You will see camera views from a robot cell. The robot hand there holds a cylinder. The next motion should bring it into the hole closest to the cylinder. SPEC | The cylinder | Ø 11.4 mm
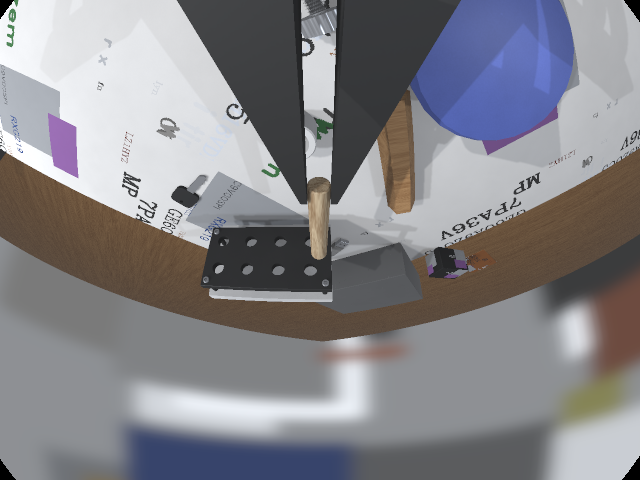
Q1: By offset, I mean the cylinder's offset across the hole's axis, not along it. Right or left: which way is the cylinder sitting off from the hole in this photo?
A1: right
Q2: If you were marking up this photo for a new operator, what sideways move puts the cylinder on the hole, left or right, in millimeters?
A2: Left, 7 mm
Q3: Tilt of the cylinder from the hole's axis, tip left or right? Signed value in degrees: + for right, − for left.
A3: 0
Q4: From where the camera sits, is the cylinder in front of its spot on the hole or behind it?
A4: in front
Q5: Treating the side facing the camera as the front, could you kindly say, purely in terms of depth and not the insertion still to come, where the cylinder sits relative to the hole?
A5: In front of it
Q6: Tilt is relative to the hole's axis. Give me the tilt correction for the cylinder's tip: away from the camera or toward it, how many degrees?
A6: Toward the camera, 3°
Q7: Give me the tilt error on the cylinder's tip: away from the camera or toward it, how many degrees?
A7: Away from the camera, 3°
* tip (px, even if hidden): (318, 252)
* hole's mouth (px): (310, 269)
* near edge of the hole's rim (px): (310, 275)
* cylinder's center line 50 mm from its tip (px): (318, 214)
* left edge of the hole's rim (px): (303, 269)
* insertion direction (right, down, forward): [0.00, 0.51, 0.86]
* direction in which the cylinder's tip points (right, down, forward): [0.00, 0.47, 0.88]
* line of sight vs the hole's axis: 24 degrees
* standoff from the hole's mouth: 34 mm
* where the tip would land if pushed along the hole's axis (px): (318, 271)
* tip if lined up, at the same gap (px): (308, 250)
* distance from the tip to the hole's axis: 8 mm
